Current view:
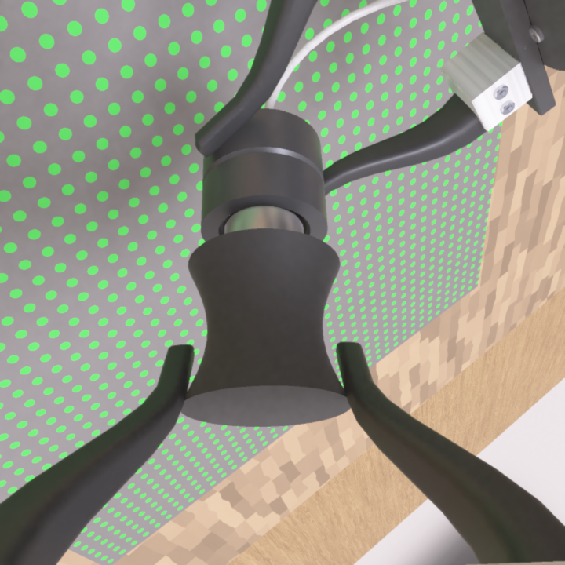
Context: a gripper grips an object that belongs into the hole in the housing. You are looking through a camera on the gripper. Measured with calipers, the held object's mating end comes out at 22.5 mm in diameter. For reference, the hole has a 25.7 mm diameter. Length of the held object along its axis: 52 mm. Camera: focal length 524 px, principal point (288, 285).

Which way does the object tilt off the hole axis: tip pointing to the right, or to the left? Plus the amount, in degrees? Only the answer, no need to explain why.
0.6° right

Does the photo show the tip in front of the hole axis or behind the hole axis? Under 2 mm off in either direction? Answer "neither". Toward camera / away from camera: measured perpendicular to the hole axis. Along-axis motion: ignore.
in front

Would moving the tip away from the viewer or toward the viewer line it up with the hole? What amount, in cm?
0.7 cm away

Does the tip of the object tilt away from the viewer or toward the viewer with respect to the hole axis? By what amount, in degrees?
0.5° away

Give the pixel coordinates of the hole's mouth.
(264, 232)

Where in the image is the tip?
(264, 227)

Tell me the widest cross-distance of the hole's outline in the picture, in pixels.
85

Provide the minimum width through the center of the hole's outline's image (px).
45

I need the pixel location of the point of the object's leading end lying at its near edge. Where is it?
(263, 205)

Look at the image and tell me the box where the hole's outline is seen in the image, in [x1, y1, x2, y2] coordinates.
[221, 208, 306, 253]

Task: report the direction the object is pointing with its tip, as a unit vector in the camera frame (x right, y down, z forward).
[-0.03, -0.89, 0.45]

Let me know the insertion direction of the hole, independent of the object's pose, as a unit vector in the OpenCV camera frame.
[-0.04, -0.90, 0.44]

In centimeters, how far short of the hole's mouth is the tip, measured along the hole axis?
0.3 cm

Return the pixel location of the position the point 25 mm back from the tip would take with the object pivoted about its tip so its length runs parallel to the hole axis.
(266, 307)

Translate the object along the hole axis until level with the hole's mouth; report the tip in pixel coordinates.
(263, 219)

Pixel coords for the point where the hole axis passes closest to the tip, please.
(264, 240)
